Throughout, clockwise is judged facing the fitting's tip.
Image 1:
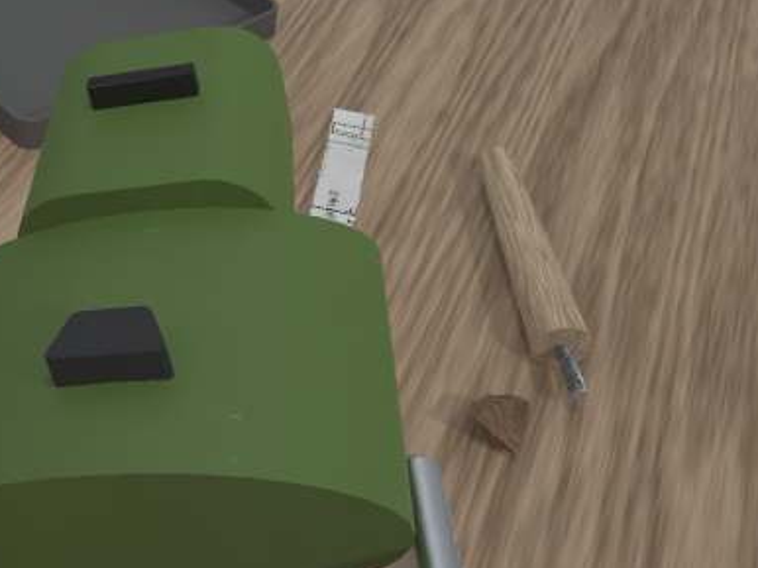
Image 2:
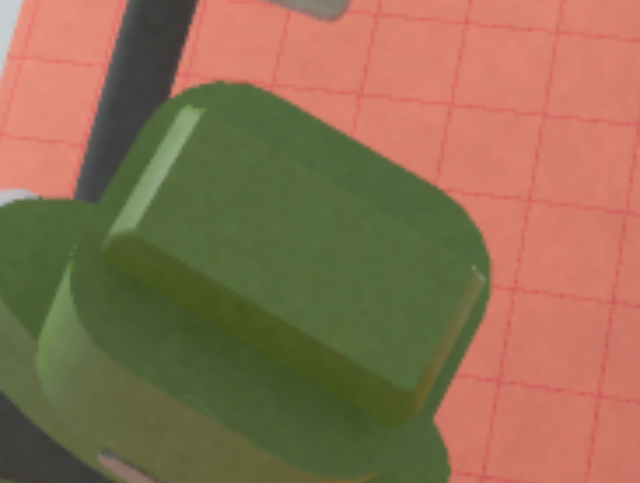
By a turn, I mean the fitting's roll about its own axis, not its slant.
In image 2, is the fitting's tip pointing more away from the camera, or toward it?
Toward

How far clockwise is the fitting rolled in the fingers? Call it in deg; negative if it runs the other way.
+16
